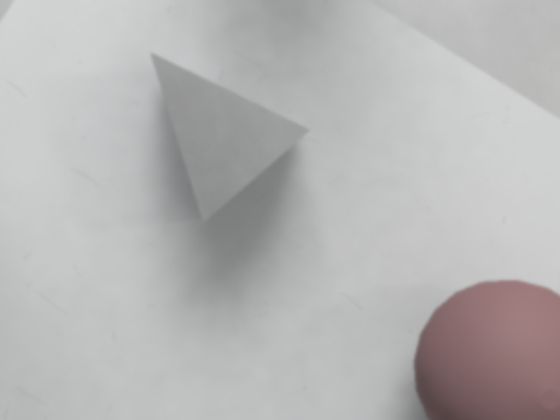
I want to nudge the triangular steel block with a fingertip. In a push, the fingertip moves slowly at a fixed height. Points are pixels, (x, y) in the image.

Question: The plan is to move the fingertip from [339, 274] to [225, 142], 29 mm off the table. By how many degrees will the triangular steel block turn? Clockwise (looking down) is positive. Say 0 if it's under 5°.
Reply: 0
